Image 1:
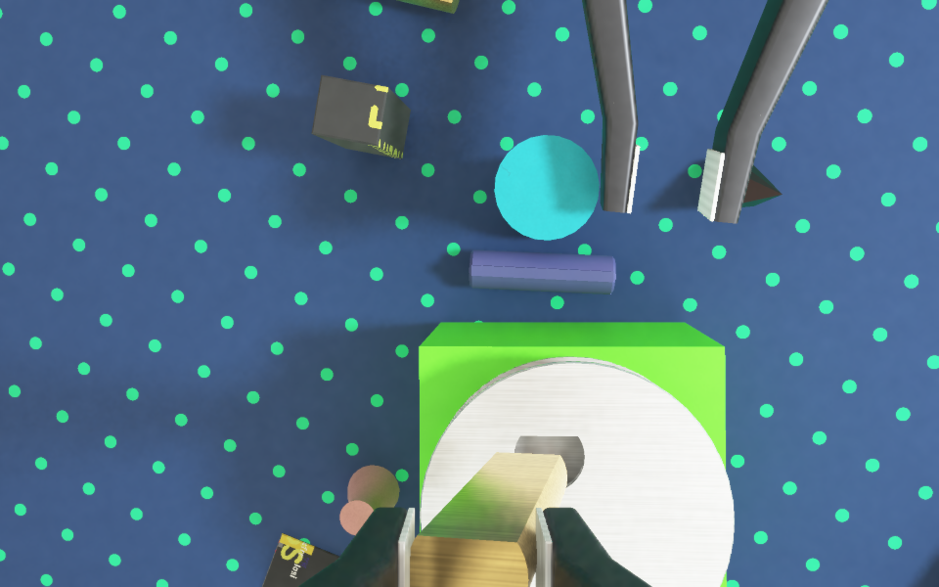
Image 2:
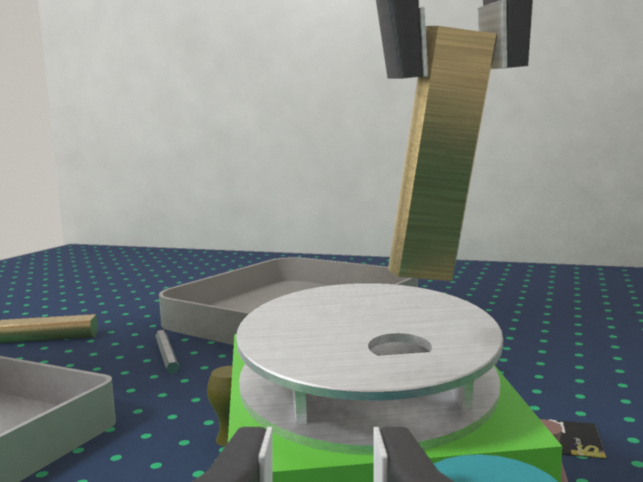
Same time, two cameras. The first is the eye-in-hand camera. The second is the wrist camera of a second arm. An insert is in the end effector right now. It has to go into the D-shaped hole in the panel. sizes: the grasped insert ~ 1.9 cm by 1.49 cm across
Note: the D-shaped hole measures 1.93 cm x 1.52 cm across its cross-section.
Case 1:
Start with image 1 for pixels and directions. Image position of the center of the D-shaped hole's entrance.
(549, 456)
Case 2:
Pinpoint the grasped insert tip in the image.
(528, 475)
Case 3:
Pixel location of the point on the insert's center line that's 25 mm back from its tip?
(511, 502)
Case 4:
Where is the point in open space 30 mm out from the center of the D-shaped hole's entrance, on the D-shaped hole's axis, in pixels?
(553, 484)
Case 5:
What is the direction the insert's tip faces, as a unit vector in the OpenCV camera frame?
[0.21, 0.03, 0.98]
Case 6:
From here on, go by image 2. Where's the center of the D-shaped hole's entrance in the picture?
(399, 346)
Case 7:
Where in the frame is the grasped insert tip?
(420, 272)
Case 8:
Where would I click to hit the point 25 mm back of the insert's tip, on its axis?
(434, 189)
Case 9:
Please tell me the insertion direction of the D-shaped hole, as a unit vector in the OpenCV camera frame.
[0.02, 0.96, 0.27]
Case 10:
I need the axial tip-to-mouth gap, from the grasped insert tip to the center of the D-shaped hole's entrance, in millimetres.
23 mm
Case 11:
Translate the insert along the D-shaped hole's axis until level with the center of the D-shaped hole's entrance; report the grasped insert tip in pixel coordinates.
(418, 345)
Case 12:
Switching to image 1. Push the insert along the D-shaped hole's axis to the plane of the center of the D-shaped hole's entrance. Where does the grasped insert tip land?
(527, 455)
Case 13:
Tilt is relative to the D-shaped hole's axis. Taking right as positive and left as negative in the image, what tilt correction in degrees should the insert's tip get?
-8°
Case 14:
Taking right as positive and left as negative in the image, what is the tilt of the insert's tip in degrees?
8°
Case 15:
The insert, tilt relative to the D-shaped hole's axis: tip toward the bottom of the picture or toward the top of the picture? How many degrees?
Down, 1°
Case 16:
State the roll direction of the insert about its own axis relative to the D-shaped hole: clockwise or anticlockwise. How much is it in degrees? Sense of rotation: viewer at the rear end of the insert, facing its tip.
0°
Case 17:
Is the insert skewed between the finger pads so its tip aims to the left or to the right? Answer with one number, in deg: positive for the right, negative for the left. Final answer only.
+12
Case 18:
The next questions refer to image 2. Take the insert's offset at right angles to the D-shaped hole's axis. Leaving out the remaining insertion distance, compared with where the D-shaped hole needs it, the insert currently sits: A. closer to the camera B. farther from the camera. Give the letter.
B
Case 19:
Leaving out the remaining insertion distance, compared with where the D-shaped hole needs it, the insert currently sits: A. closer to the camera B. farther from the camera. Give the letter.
B
